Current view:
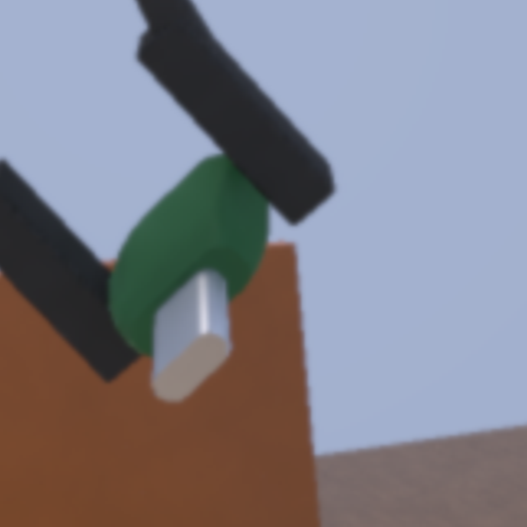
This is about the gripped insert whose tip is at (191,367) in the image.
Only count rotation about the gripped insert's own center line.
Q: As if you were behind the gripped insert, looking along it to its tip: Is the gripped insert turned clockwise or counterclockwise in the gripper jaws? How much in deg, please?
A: 3.3° clockwise
